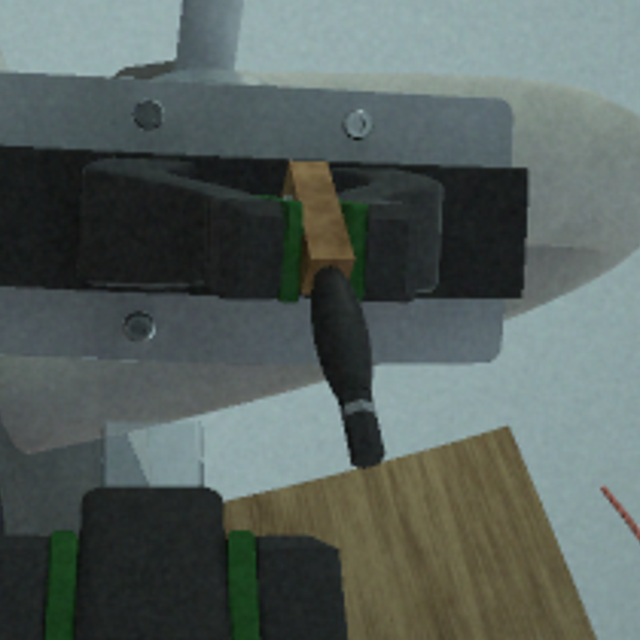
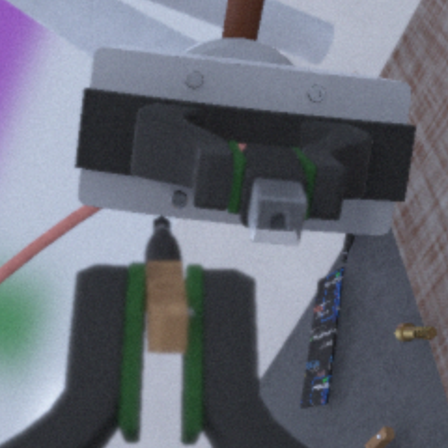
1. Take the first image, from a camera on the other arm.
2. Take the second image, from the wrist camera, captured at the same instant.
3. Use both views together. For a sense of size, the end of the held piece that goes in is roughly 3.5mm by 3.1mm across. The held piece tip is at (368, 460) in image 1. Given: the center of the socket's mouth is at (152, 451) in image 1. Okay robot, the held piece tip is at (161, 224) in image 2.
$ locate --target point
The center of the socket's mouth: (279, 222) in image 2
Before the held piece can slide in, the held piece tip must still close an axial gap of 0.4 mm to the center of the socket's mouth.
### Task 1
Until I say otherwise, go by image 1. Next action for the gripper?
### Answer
Swing the held piece's tail end 2° right and 8° away from the camera, pivoting on its tip. Roll it 5° clockwise, as seen from its tail end. Move the held piece 20.3 mm left and 5.4 mm towards the camera. Then push it straight in.

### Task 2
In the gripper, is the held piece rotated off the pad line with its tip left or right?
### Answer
Right
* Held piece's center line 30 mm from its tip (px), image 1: (318, 236)
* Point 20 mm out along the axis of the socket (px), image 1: (152, 307)
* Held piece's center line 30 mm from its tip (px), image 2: (165, 298)
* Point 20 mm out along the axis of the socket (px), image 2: (293, 281)
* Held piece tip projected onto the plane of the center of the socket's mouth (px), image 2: (161, 223)
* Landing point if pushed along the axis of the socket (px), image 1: (369, 463)
